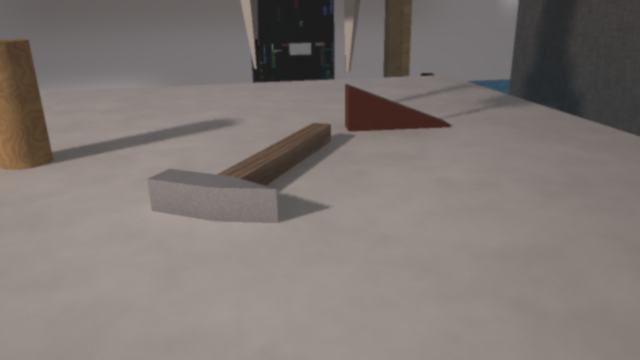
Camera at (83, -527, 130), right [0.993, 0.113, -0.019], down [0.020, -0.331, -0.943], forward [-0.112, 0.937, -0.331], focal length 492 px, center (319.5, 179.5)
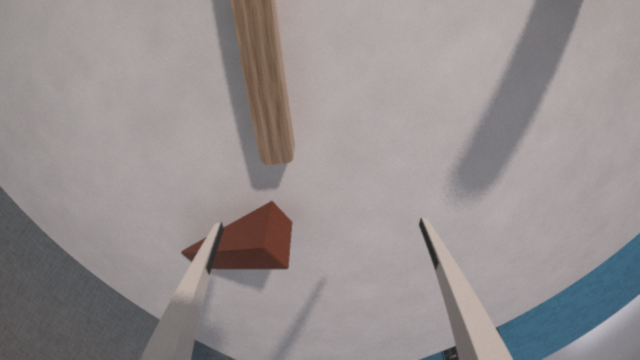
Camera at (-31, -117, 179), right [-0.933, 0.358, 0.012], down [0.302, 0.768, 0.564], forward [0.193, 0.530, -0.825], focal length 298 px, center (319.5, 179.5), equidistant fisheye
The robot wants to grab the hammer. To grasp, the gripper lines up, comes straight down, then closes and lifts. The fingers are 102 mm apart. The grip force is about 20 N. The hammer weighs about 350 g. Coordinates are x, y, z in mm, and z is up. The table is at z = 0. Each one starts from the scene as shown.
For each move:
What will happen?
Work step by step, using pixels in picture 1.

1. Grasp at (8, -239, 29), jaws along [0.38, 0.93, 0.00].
Open fingertips: (201, 204) and (298, 156)
Their height above the table: 29 mm
Way in: clear.
Between the pads: nothing. They close 6 mm short of it.
Answer: The fingers miss it, and close on air.

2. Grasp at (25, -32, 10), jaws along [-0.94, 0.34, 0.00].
Open fingertips: (278, 126) and (366, 134)
Their height above the table: 10 mm
Way in: clear.
The fingers overlap it by 8 mm from their tips.
They meet a corner or a slope.
That's too steep for friction to hold.
Answer: It slips out as the fingers close.
